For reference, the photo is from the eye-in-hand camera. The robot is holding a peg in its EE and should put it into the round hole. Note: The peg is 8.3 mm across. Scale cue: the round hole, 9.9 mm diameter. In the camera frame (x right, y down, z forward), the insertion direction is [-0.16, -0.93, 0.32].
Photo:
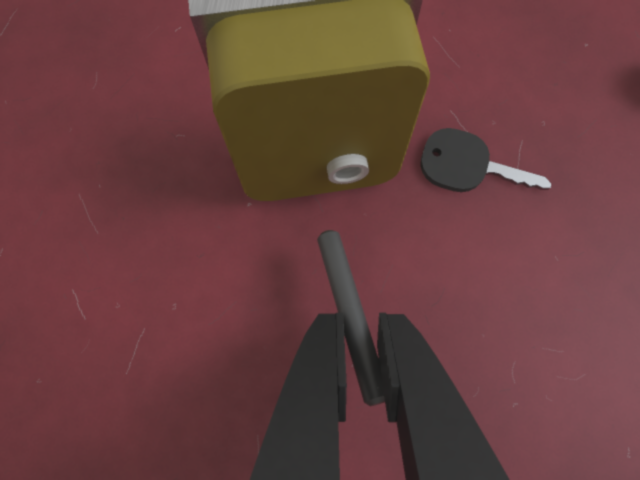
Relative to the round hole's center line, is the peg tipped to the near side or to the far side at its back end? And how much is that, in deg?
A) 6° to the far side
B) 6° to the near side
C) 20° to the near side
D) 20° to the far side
B
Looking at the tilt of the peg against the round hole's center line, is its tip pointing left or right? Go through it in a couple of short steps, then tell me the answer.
Tip at (327, 233)
50 mm back along its center line: (369, 373)
If it were straight, that would be at (352, 378)
The difference has a component of 17.7 px right
At about 3.17 px/mm, that's 17.7 / 3.17 = 5.6 mm
Its back end leans asin(5.6 / 50) = 6° that way, so its tip points left
Final answer: left
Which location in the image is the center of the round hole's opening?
(348, 174)
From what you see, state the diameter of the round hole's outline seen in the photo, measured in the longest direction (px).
27 px
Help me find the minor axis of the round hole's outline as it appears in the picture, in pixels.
12 px
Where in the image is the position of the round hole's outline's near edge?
(348, 168)
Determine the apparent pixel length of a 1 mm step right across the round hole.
2.7
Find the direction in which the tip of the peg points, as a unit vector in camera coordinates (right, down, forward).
[-0.26, -0.87, 0.42]
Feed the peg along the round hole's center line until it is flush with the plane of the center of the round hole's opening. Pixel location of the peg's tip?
(318, 181)
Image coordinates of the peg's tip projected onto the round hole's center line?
(359, 226)
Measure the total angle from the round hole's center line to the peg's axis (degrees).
9°
